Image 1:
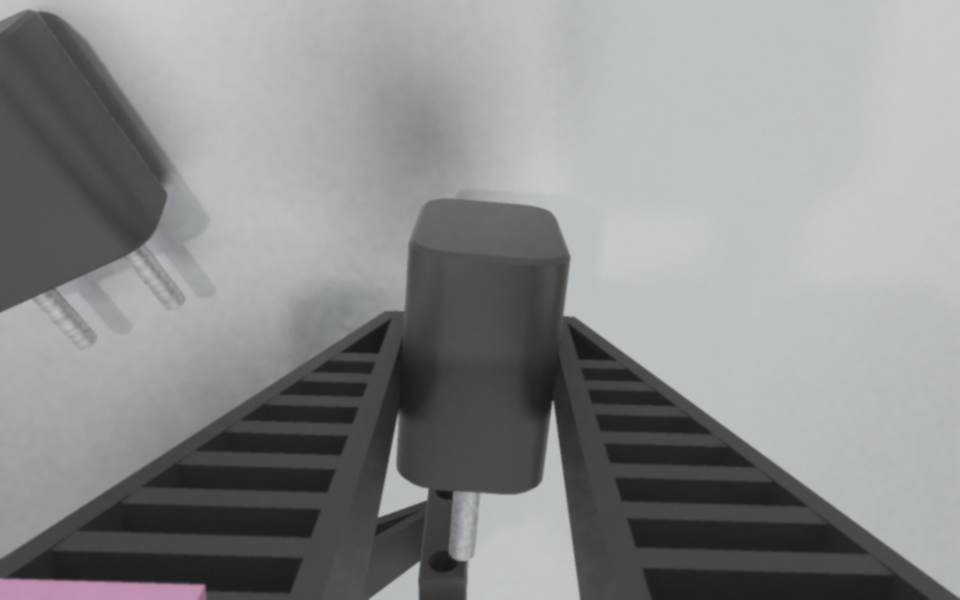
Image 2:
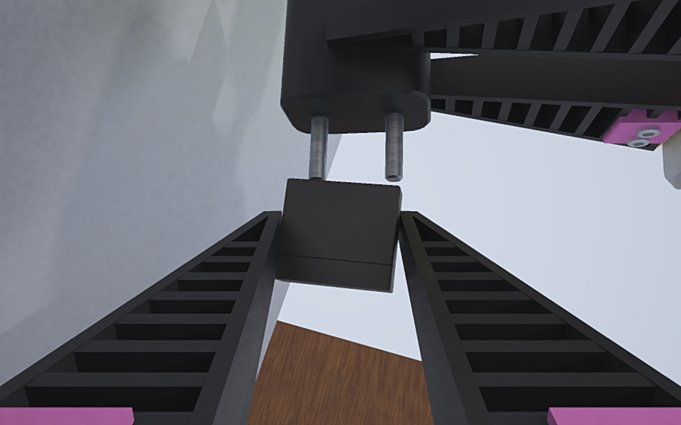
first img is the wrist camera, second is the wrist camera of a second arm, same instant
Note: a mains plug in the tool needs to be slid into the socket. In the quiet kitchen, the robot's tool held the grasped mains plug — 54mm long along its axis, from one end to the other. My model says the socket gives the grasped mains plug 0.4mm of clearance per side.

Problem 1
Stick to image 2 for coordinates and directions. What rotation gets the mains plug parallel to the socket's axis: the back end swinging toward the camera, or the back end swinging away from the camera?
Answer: toward
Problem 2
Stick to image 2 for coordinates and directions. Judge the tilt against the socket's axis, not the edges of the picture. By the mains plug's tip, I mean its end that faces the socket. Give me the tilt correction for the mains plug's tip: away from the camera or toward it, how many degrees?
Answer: Away from the camera, 4.4°
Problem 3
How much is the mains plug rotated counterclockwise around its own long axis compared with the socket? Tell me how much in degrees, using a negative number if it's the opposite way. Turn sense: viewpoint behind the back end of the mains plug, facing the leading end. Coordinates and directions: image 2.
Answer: 0.0
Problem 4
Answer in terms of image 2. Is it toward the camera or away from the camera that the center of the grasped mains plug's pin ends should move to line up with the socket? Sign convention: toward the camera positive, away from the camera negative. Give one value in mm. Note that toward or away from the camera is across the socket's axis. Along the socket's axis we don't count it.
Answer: 2.7
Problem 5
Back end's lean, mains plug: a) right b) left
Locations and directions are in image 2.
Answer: b
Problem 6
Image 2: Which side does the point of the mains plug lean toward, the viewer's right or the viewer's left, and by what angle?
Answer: The viewer's right, 4.5°
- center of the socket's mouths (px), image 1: [446, 524]
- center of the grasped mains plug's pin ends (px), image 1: [463, 521]
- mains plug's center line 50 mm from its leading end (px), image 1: [487, 250]
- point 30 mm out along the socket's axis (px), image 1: [446, 379]
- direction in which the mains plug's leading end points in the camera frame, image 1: [-0.08, 0.94, 0.32]
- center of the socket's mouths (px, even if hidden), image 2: [345, 185]
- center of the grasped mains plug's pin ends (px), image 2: [355, 180]
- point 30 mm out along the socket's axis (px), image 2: [358, 69]
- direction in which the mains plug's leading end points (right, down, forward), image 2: [-0.03, 0.96, -0.26]
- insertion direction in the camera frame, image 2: [-0.11, 0.98, -0.19]
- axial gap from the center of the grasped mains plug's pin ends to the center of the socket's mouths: 2.1 mm
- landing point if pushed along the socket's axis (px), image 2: [354, 189]
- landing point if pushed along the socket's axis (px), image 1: [462, 530]
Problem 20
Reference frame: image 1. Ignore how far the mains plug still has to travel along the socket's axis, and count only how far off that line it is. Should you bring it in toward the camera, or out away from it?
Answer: Out away from it
